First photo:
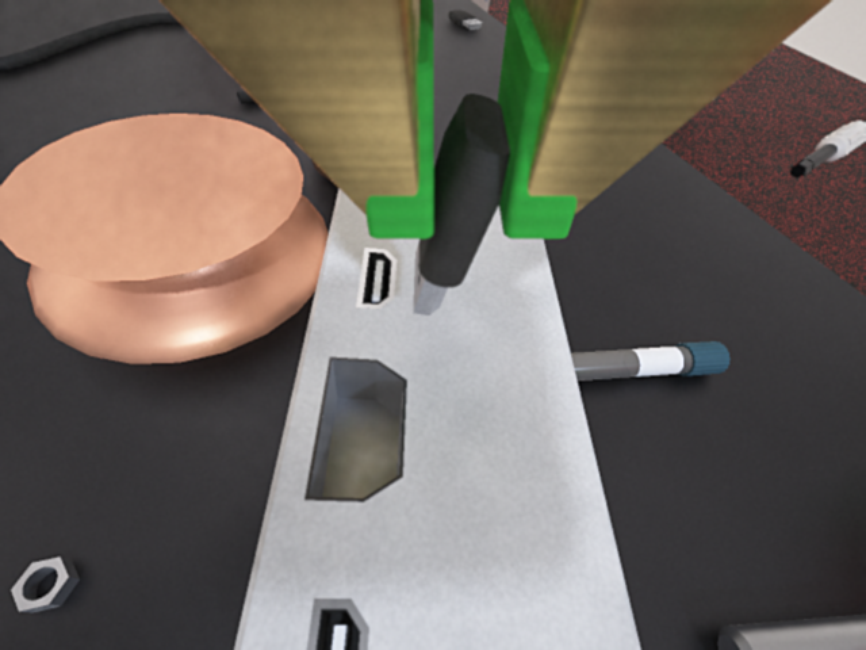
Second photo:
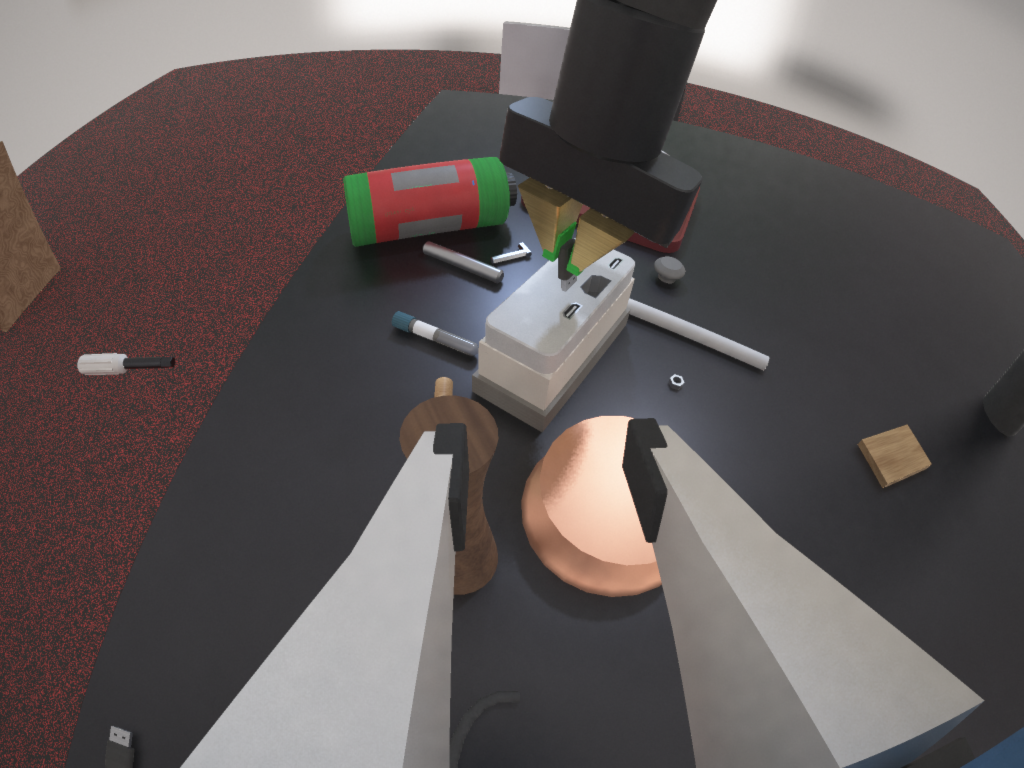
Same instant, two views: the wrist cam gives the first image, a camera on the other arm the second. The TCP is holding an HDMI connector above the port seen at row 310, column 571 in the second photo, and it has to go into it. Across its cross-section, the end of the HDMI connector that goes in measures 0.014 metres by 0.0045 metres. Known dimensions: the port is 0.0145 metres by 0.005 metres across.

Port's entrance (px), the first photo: [378, 277]
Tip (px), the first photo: [426, 284]
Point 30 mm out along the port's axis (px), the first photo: [380, 134]
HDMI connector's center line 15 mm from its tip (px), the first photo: [451, 217]
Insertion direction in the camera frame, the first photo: [-0.12, 0.60, 0.79]
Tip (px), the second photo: [568, 285]
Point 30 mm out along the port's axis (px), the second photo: [578, 271]
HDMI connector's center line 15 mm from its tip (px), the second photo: [568, 264]
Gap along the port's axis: 9.0 mm
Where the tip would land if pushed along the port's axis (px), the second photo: [566, 296]
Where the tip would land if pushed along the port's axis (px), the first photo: [421, 316]

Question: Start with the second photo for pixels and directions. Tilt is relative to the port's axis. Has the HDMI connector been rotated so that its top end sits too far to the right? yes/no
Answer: no

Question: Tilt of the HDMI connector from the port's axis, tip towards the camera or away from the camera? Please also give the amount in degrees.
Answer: 3 deg towards

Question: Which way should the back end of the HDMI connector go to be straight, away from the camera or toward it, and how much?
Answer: Toward the camera, 3 degrees.

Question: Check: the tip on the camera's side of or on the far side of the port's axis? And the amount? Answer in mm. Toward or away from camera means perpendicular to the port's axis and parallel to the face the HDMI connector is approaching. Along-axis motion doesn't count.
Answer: 12.1 mm to the far side

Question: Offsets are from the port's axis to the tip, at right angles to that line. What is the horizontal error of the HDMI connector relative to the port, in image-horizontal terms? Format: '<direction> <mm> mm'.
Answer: left 4.7 mm

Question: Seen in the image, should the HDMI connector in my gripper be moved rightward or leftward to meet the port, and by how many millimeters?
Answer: Rightward, 4.7 mm
